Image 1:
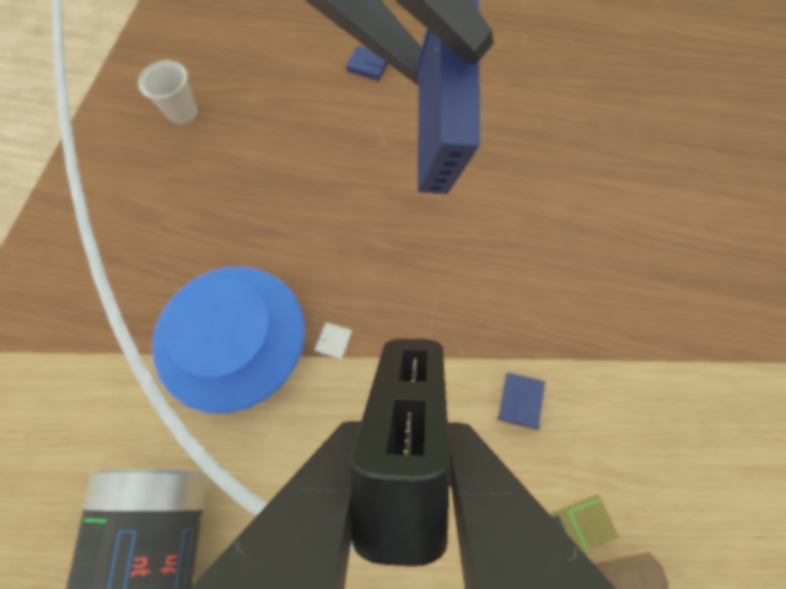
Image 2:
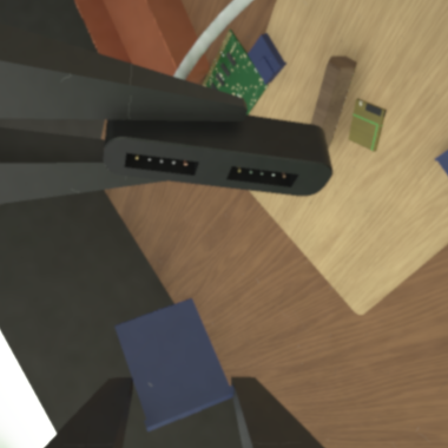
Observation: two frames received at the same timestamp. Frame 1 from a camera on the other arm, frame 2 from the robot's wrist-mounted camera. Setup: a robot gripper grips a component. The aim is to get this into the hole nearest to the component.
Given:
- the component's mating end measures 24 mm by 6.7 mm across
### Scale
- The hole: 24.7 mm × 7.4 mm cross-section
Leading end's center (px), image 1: [445, 172]
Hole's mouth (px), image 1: [407, 424]
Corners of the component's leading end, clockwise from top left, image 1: [441, 144], [480, 147], [448, 194], [417, 193]
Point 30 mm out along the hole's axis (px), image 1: [408, 288]
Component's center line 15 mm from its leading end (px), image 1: [445, 98]
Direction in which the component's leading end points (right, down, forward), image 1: [-0.01, 0.99, -0.14]
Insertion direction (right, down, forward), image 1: [0.00, 0.97, 0.22]
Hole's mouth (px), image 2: [161, 164]
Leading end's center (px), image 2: [154, 315]
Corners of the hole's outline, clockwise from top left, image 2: [126, 152], [199, 161], [194, 175], [124, 167]
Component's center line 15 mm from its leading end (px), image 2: [171, 361]
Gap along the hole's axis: 5.27 cm
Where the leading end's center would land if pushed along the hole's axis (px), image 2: [156, 177]
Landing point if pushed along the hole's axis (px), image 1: [439, 427]
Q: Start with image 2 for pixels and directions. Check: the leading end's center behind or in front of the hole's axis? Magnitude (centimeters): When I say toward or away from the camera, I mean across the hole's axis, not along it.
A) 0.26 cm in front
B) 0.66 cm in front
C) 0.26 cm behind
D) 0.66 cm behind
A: D
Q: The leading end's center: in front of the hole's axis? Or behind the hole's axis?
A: Behind
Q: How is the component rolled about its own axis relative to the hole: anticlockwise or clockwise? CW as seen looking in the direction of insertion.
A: Anticlockwise
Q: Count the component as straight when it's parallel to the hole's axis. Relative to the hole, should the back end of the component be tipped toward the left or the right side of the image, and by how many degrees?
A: Toward the left side, 21 degrees
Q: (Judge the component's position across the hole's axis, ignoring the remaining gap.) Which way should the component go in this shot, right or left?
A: It should go right.
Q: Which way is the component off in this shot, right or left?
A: It's off to the left.
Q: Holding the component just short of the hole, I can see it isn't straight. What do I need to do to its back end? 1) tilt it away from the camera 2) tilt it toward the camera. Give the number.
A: 2
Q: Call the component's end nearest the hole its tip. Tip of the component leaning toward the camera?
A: Yes
